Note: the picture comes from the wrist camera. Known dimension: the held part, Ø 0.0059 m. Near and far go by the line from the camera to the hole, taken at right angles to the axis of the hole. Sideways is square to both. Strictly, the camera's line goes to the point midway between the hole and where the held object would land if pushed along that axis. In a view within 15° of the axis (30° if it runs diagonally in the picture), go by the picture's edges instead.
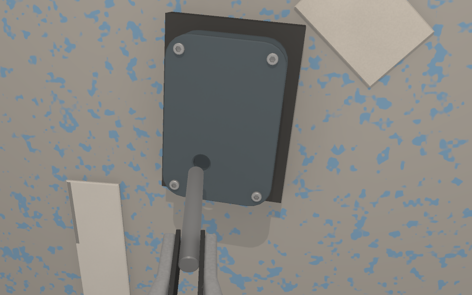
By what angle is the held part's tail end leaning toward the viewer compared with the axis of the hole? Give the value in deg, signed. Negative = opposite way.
-0.6

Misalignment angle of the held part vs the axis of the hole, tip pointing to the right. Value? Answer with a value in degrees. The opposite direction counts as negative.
-12.5
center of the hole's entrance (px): (201, 163)
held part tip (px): (196, 172)
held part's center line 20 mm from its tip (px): (193, 203)
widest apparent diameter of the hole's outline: 17 px
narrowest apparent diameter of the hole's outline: 15 px
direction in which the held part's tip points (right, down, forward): [-0.05, -0.46, 0.89]
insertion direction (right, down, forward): [0.14, -0.36, 0.92]
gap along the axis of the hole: 9.1 mm
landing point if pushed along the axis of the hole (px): (201, 163)
